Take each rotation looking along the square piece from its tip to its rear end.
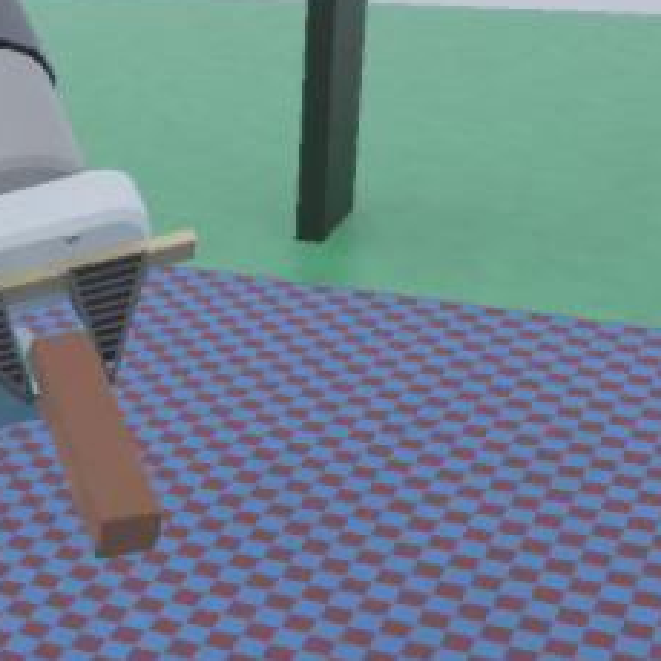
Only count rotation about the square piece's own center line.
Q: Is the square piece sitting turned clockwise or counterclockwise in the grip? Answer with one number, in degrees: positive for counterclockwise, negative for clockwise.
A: -7
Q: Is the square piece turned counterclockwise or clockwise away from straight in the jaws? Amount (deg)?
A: 7° clockwise
